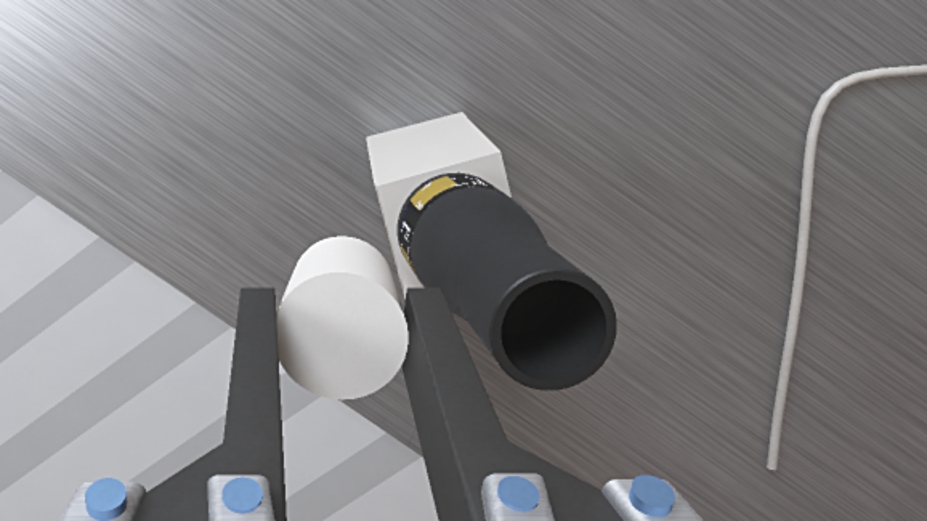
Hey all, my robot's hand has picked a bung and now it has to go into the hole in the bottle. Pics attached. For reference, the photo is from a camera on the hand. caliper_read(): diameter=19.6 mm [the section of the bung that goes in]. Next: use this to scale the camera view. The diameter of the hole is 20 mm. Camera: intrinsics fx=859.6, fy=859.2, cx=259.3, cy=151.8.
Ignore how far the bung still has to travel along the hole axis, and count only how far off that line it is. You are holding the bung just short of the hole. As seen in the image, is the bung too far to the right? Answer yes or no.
No
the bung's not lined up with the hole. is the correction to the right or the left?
to the right
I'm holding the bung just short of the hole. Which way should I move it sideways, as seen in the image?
Right.
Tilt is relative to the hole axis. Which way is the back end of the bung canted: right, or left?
It's canted left.
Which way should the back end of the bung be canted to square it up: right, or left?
It should be canted right.
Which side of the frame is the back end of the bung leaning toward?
Left
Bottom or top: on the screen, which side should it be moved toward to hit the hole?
bottom
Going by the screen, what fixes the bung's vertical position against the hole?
Bring it lower
